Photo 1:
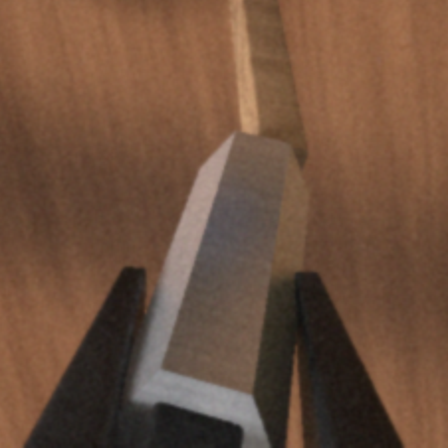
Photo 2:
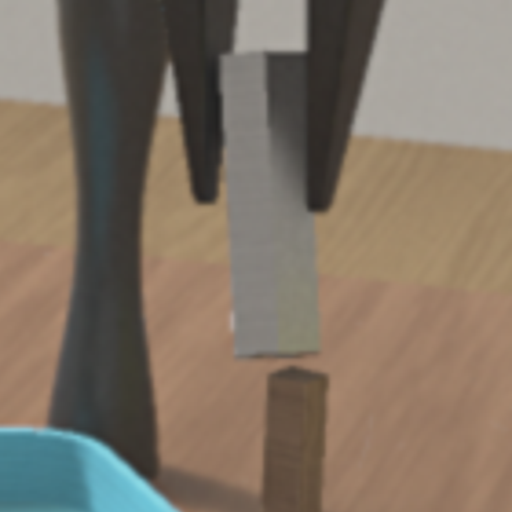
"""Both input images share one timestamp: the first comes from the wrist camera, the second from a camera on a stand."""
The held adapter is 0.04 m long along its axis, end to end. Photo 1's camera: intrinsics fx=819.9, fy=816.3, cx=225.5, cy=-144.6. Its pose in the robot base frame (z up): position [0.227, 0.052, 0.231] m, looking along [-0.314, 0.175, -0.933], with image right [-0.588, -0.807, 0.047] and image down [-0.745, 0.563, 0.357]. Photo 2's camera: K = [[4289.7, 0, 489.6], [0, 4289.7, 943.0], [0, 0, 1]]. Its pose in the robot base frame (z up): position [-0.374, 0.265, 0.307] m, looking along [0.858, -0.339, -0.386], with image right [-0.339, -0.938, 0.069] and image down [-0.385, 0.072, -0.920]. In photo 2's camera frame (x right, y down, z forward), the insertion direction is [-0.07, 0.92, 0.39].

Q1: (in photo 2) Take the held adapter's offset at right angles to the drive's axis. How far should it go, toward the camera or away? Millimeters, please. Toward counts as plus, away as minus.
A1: +1 mm
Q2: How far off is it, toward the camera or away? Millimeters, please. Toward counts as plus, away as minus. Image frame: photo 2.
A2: -1 mm
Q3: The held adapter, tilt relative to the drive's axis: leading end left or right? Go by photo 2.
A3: right
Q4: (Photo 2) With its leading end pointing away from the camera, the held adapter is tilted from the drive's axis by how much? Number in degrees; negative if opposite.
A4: -18
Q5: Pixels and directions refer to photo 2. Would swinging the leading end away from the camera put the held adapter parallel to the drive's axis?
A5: yes
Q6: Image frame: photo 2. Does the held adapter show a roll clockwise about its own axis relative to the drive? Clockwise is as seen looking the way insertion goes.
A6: no
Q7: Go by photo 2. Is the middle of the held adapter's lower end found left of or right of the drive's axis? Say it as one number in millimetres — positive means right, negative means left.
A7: -3
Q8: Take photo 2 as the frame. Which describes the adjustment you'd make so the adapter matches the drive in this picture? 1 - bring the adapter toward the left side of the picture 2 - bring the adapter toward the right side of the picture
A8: 2
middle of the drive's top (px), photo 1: (277, 166)
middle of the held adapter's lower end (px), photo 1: (254, 180)
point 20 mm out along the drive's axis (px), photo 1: (298, 308)
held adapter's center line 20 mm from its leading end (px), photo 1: (231, 282)
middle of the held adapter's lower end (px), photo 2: (277, 357)
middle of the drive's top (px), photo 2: (298, 374)
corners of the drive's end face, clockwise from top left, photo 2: (265, 374), (291, 365), (330, 374), (305, 383)
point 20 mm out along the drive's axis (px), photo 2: (305, 229)
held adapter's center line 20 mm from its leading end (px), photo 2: (270, 208)
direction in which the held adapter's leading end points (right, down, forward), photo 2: [0.05, 1.00, 0.09]
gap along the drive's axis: 2 mm
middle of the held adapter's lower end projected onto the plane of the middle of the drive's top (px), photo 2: (276, 371)
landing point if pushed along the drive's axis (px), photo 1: (253, 168)
